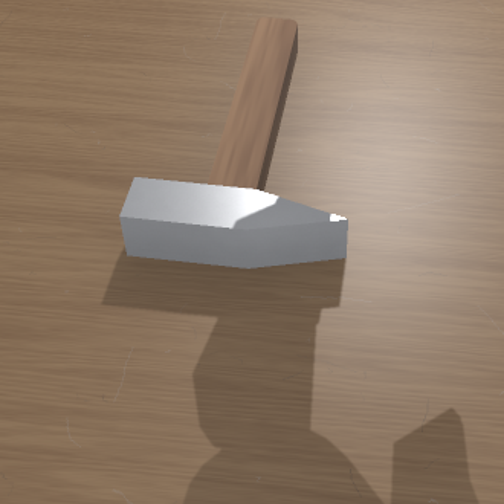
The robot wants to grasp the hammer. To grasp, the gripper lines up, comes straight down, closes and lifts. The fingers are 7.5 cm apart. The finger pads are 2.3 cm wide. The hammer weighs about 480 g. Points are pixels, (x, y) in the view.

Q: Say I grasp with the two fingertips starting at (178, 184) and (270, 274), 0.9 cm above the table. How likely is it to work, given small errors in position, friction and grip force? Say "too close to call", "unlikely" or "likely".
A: too close to call
